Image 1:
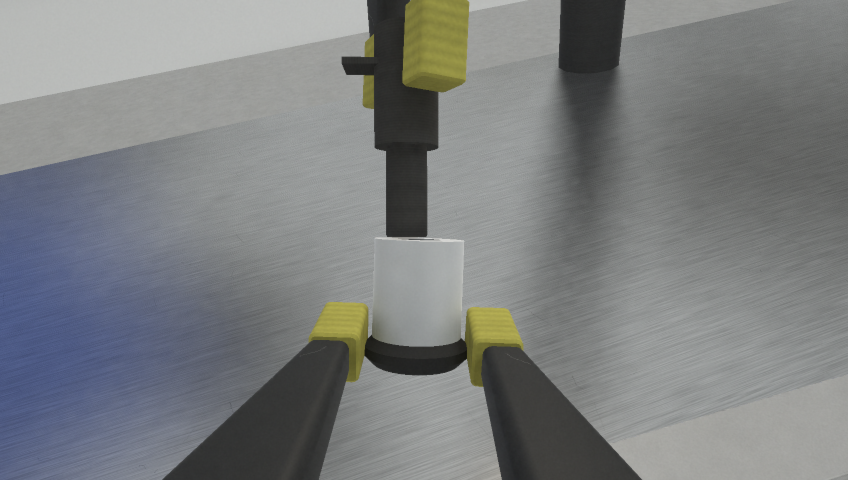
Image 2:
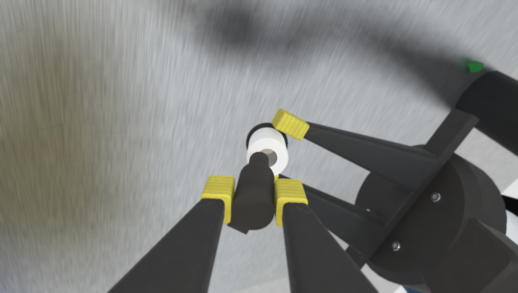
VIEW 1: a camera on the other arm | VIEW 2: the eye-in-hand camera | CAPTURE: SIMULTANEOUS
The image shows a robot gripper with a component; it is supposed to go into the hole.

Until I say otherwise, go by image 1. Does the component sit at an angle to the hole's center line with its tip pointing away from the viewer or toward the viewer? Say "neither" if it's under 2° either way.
neither
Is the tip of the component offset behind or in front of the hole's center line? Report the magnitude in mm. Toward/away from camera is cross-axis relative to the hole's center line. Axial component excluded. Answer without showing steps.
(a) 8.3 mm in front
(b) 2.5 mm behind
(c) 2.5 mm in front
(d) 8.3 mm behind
b
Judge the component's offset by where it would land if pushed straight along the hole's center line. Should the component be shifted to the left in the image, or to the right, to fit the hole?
It should be shifted to the right.
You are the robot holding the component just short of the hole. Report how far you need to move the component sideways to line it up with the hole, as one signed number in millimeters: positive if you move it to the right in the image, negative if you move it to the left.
+2.5 mm
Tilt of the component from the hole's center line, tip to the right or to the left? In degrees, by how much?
2° right
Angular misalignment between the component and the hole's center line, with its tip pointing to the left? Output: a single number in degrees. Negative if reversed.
-2
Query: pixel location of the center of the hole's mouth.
(419, 239)
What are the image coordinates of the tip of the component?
(406, 236)
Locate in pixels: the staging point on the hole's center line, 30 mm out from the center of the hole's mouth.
(424, 82)
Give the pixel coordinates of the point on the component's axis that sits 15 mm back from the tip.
(406, 161)
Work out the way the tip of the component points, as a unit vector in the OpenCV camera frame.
[0.00, 1.00, 0.02]
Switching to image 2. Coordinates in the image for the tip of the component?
(259, 160)
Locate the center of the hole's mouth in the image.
(267, 158)
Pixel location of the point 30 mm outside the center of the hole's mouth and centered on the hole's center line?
(268, 189)
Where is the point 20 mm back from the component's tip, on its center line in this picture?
(256, 180)
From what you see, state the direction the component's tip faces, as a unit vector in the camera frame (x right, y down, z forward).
[0.05, -0.32, 0.95]
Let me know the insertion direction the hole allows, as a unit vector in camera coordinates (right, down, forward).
[0.02, -0.30, 0.95]
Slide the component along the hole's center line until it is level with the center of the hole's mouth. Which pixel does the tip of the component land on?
(259, 160)
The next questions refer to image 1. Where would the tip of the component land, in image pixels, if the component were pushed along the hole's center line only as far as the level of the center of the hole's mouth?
(406, 238)
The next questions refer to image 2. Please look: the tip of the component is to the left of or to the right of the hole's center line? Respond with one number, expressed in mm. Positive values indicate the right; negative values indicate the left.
-3.4
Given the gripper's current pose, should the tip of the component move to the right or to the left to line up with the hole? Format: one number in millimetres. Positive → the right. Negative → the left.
3.4
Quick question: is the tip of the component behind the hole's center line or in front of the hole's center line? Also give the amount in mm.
1.0 mm behind
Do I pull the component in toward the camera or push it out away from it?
Pull it in toward the camera, 1.0 mm.
